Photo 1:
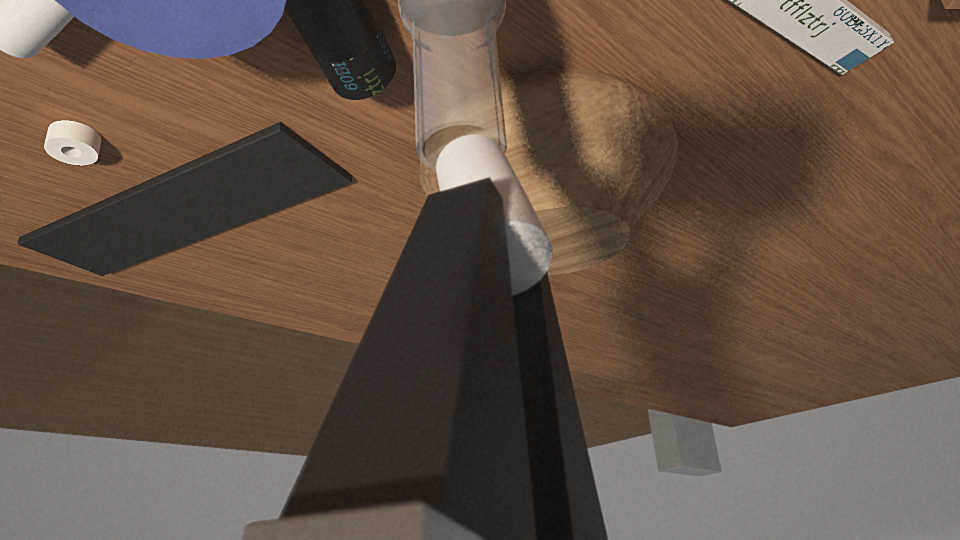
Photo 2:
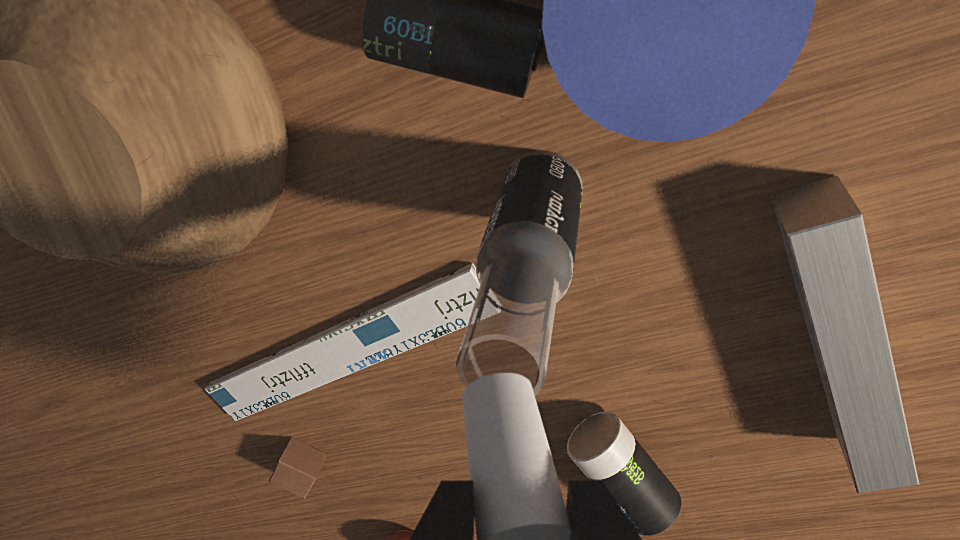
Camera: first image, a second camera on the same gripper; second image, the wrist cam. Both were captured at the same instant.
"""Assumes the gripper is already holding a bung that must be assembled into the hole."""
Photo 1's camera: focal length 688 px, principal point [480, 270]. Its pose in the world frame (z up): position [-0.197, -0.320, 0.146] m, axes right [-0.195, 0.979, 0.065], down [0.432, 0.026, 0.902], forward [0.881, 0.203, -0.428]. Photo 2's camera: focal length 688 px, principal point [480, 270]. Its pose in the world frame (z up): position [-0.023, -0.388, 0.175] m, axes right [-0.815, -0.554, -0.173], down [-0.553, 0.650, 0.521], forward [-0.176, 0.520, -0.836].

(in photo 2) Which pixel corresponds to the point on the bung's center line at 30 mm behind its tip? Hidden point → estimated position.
[521, 522]

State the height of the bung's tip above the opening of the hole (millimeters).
5 mm

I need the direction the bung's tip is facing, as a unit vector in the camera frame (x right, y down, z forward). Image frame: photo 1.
[-0.20, -0.64, 0.74]

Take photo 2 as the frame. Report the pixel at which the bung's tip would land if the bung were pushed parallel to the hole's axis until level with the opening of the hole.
[500, 377]

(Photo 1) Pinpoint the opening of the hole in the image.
[461, 149]

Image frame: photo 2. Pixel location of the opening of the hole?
[500, 370]

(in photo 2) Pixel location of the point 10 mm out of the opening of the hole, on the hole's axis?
[493, 399]

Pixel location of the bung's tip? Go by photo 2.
[497, 392]

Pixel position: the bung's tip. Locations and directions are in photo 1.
[470, 165]

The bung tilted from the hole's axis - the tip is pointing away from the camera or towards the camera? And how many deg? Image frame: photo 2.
towards, 14°

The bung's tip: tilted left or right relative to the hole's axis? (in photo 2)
left

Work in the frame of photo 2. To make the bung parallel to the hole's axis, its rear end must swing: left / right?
left

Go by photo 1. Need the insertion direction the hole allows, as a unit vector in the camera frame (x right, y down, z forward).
[-0.06, -0.90, 0.43]

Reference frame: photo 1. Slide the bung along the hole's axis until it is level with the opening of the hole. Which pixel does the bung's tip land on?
[469, 146]

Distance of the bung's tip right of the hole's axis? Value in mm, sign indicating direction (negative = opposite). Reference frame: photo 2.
0

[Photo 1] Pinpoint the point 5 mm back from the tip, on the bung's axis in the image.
[475, 177]

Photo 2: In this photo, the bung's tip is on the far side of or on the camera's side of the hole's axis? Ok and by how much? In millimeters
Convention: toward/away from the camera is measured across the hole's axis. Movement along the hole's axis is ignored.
far side, 2 mm

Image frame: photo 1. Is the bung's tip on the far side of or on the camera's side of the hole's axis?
camera's side

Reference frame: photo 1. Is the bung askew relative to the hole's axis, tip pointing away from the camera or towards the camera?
away

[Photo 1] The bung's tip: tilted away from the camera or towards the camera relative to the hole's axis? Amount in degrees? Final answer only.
away, 23°
